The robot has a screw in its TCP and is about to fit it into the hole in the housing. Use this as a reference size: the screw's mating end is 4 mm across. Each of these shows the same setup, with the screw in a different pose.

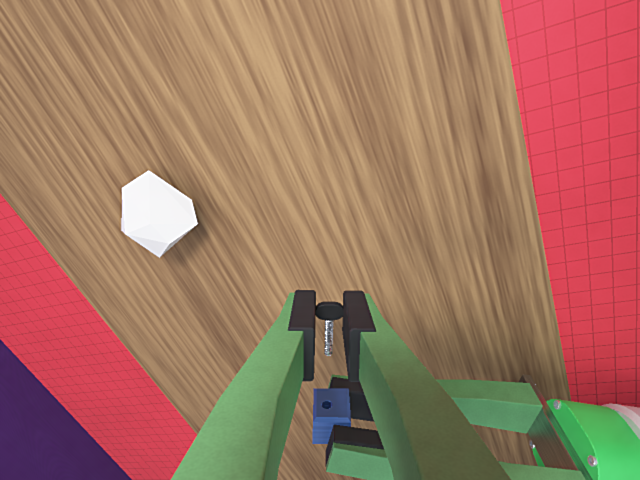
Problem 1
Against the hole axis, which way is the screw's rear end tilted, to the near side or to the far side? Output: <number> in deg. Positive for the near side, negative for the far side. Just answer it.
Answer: 5
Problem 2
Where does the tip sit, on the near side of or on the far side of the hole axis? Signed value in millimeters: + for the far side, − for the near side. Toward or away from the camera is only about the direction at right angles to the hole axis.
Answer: 3.5
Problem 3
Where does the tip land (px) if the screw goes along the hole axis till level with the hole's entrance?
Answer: (326, 398)

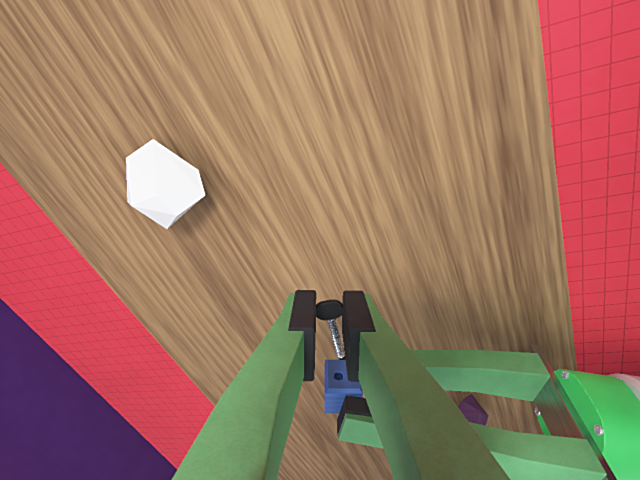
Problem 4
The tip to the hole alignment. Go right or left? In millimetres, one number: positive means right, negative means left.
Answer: -0.7
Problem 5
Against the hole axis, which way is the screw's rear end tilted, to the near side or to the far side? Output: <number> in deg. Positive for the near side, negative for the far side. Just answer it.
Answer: -5
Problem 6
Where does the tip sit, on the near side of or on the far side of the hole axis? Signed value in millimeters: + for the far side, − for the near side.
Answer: -4.7
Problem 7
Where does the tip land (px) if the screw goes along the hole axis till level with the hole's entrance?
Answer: (339, 383)

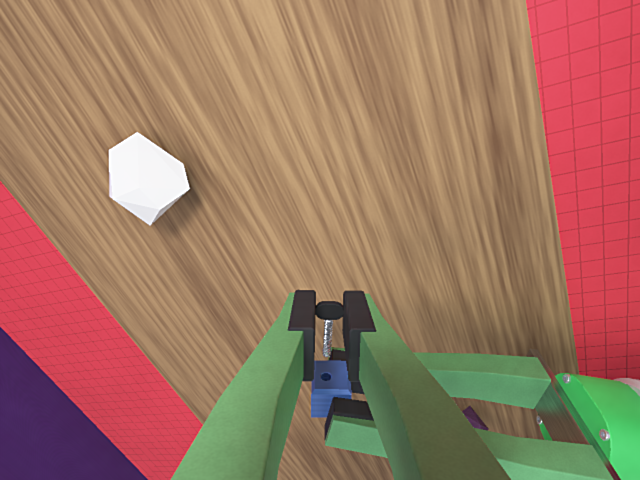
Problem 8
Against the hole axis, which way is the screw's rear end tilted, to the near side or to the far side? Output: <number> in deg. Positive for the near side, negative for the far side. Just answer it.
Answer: 1
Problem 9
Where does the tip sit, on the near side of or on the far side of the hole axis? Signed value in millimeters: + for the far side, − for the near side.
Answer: 4.4
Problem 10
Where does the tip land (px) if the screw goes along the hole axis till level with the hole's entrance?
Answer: (326, 369)

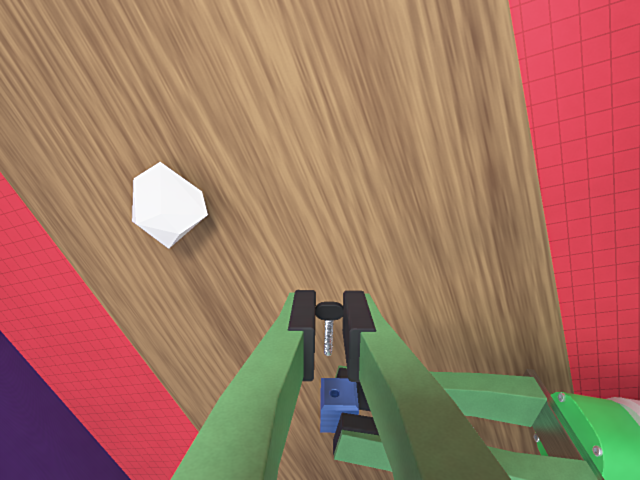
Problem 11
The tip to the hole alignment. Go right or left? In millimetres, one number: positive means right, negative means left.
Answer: 4.1
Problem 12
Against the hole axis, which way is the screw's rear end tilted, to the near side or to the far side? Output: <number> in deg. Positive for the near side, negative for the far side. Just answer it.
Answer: 6
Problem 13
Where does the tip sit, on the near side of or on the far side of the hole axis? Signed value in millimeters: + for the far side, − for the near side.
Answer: -0.8
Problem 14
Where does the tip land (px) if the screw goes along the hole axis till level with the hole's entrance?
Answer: (326, 393)

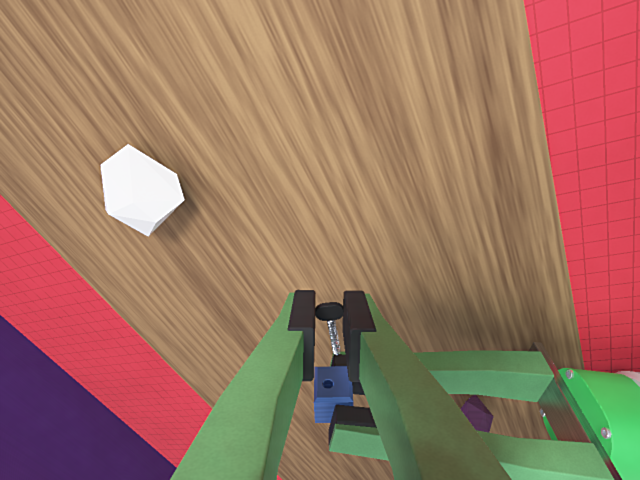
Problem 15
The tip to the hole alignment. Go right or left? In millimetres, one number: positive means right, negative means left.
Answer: -4.6
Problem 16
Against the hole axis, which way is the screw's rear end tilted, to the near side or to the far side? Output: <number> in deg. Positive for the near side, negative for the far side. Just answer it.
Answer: 1
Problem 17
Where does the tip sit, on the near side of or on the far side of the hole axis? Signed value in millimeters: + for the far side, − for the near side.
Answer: 6.8
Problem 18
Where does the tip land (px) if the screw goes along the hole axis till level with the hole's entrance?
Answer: (337, 372)

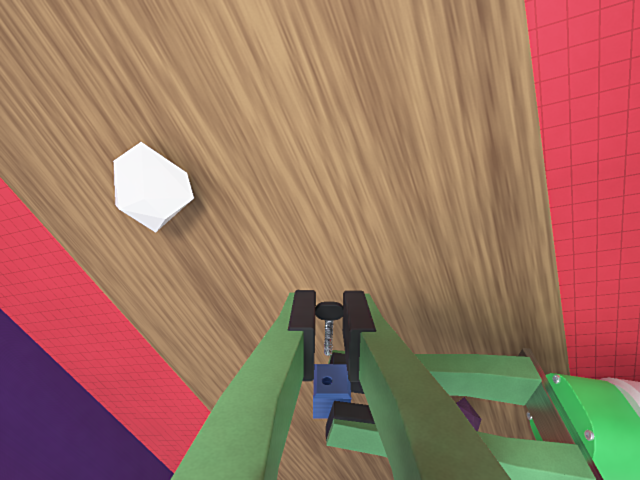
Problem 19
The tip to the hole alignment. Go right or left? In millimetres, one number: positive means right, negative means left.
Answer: 0.0
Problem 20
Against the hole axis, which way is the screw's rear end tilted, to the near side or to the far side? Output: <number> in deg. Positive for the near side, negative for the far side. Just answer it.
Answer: 0
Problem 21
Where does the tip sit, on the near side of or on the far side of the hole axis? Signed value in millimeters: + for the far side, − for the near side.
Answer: 0.0
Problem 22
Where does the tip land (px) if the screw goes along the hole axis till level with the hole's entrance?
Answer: (327, 380)

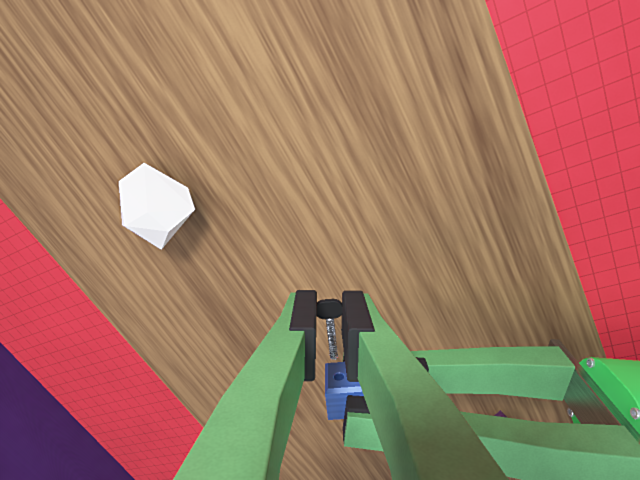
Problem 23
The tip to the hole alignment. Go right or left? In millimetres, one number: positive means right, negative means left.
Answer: 1.4
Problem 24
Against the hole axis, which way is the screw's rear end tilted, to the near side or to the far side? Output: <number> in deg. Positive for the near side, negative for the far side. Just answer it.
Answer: 0
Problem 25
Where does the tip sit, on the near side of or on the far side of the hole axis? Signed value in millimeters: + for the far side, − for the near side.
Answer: 0.9
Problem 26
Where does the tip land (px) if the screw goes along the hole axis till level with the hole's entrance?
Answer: (335, 375)

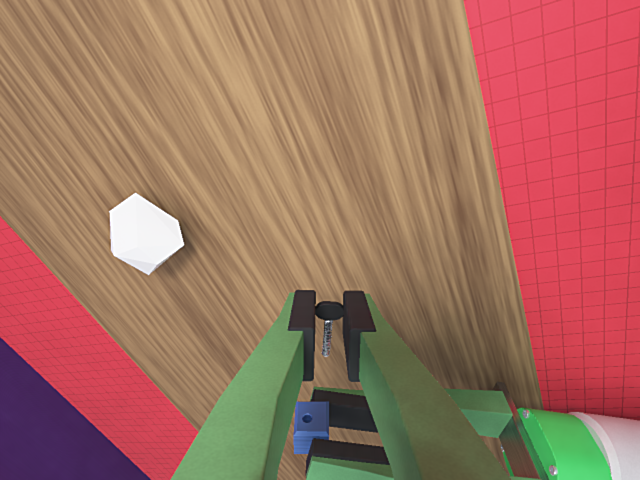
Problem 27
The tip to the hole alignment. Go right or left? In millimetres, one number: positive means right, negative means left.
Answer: -8.9
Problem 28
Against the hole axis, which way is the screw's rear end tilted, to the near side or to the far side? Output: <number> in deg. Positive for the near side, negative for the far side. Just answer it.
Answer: 0
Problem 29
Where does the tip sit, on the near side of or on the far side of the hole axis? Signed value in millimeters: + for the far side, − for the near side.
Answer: -0.7
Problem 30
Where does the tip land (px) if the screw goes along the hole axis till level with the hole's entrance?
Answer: (323, 419)
